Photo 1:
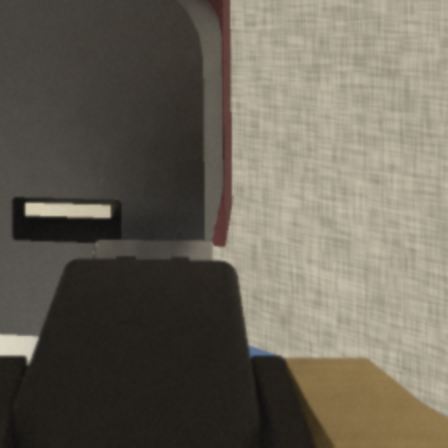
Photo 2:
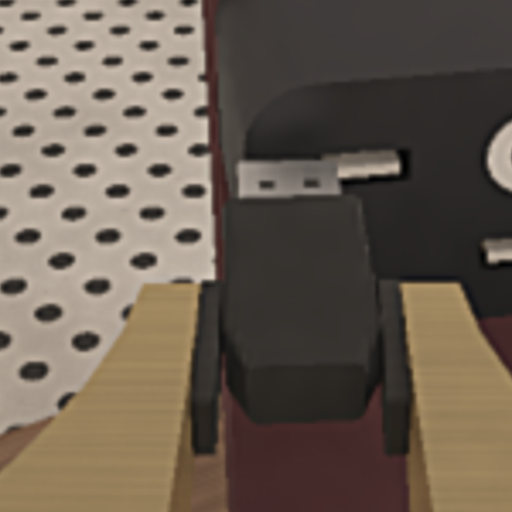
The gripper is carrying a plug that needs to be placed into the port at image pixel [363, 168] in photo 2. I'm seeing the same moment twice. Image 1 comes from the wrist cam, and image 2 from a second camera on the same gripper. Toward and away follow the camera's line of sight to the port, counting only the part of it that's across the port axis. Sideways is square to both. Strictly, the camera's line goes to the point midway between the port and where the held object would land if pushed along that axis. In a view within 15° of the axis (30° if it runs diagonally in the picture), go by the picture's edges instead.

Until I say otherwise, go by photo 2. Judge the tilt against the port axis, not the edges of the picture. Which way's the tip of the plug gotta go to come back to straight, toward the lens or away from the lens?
Toward
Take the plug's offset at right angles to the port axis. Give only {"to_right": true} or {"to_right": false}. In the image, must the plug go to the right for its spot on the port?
{"to_right": true}
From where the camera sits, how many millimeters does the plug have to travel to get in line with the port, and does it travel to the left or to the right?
9 mm, to the right
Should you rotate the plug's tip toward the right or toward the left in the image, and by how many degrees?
Toward the left, 4°
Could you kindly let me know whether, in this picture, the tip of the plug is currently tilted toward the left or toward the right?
The tip is tilted toward the right.
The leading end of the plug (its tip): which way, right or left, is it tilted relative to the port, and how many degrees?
Right, 4°
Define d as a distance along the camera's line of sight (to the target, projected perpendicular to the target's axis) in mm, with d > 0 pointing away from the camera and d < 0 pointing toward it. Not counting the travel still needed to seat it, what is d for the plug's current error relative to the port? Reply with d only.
-5
